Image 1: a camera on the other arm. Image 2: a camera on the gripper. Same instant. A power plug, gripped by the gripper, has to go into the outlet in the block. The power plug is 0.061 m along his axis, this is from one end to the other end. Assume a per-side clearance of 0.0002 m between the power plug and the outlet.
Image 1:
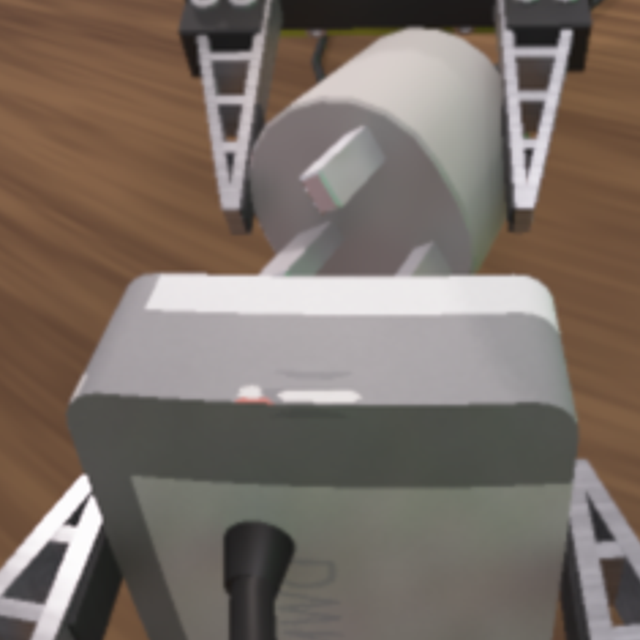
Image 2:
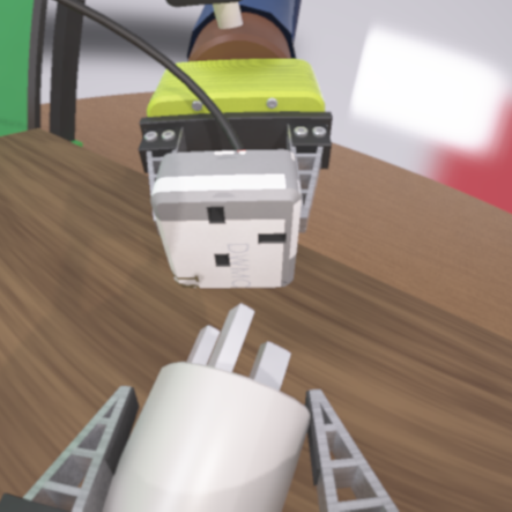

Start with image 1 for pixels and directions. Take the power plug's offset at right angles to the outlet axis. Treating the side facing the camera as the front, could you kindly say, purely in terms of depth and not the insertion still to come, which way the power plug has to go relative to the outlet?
Toward the front
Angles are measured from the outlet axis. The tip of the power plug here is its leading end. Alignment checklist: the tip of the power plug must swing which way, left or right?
right
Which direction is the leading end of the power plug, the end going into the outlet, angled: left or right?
left
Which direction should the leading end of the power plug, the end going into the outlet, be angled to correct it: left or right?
right
